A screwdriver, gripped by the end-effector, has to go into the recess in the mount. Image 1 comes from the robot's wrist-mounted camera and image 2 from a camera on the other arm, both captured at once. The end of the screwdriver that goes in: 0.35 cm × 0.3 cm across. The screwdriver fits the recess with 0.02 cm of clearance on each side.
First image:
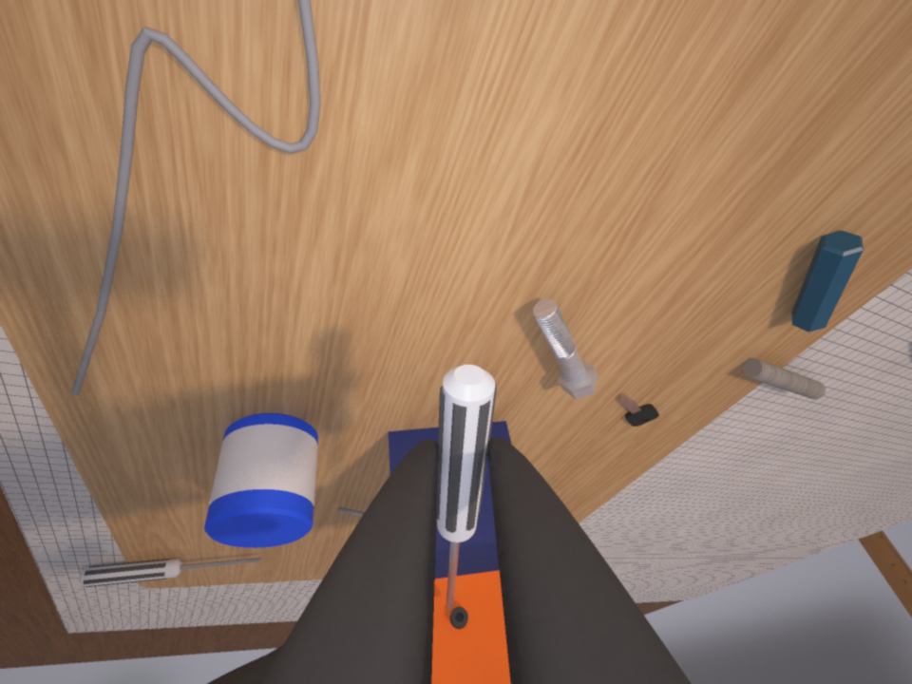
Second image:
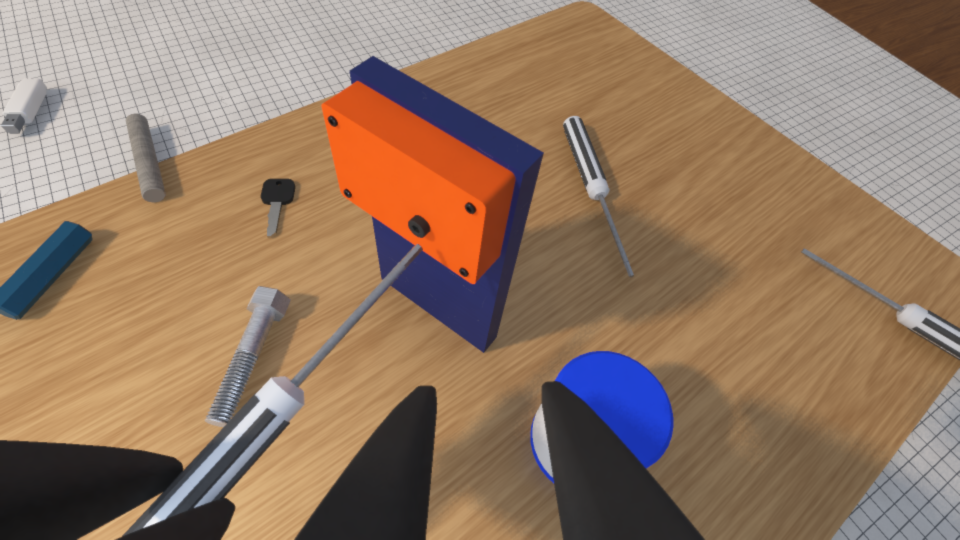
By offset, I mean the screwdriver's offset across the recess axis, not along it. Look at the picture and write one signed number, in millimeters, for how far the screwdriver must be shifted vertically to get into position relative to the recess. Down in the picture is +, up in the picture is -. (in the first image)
+3.7 mm
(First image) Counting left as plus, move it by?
-4.7 mm
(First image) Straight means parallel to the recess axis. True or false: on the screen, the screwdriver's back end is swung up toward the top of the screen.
True
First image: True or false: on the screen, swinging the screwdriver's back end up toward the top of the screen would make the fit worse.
True
